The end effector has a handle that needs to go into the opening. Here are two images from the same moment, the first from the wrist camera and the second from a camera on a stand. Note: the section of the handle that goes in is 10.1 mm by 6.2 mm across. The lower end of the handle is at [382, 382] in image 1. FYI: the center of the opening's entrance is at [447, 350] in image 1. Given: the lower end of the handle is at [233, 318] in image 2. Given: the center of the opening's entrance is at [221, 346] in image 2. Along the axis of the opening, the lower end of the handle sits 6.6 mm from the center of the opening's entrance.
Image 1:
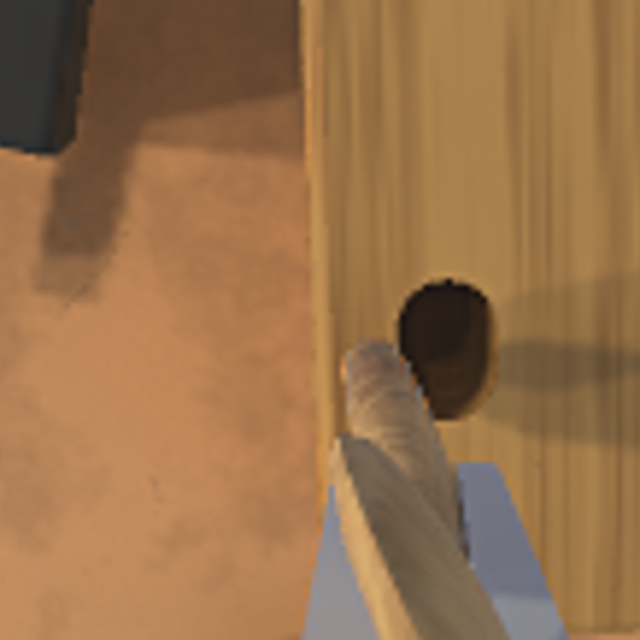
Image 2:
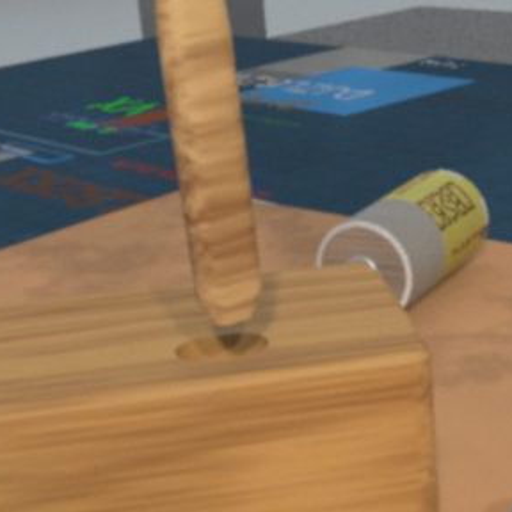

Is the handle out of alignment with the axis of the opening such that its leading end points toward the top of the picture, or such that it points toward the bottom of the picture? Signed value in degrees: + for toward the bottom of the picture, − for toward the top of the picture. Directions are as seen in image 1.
1
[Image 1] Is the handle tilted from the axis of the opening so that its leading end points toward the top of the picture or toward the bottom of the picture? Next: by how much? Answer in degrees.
Down, 1°
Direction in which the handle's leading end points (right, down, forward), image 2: [0.10, 0.90, 0.41]
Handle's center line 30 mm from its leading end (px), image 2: [203, 105]
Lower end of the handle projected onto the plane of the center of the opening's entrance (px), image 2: [237, 361]
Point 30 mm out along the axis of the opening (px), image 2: [198, 144]
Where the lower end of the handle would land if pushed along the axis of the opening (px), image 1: [379, 370]
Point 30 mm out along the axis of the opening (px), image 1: [471, 409]
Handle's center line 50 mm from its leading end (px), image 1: [411, 486]
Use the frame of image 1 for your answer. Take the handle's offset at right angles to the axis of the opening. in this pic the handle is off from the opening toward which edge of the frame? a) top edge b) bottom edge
b
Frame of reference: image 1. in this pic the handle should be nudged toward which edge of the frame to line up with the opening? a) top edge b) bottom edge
a
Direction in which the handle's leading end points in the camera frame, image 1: [-0.03, -0.25, 0.97]
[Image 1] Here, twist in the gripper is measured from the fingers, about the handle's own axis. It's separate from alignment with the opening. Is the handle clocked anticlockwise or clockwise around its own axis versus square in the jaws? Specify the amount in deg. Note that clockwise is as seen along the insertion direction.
Anticlockwise, 27°
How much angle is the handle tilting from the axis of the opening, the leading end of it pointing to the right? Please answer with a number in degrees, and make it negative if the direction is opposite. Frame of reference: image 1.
0
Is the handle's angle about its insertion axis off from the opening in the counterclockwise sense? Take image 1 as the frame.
Yes.
